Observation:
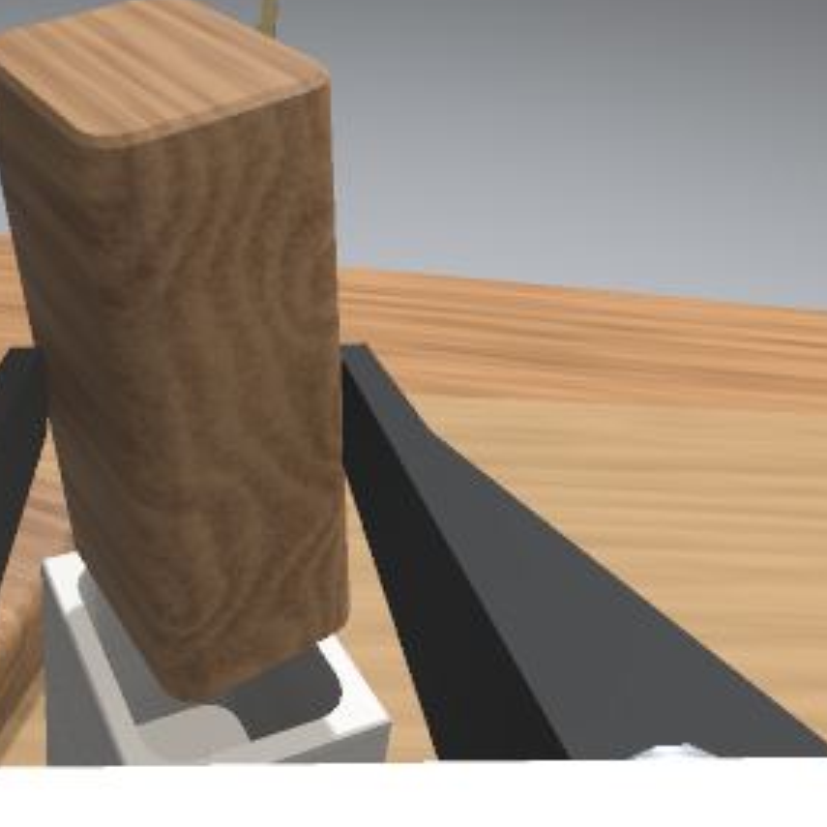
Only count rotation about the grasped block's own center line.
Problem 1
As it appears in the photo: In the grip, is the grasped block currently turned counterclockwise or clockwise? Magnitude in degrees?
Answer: counterclockwise, 28°
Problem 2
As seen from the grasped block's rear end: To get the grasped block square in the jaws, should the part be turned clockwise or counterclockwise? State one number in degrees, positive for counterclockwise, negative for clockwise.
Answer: -28
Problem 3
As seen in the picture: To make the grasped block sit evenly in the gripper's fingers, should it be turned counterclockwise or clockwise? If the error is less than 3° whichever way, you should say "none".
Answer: clockwise
